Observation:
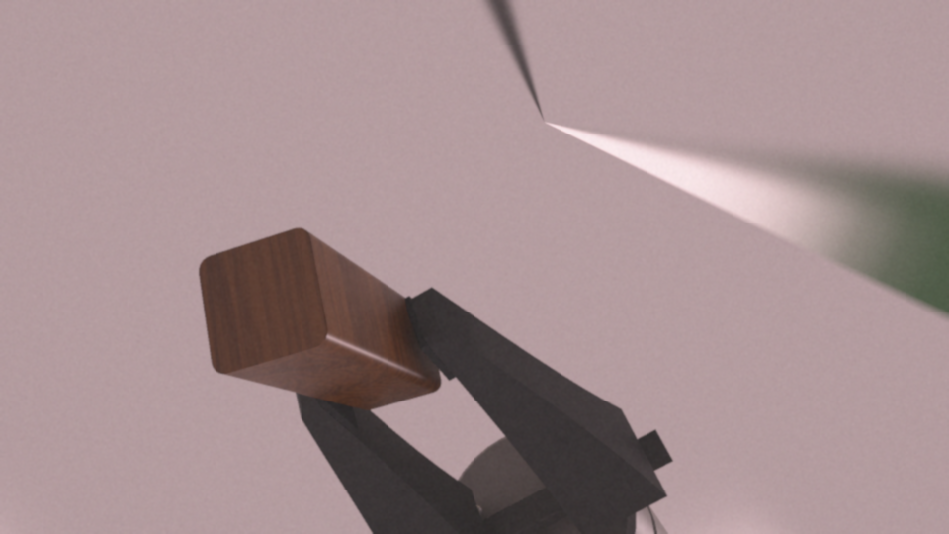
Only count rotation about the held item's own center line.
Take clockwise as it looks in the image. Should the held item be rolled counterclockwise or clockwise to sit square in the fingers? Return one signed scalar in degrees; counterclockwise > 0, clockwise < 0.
13
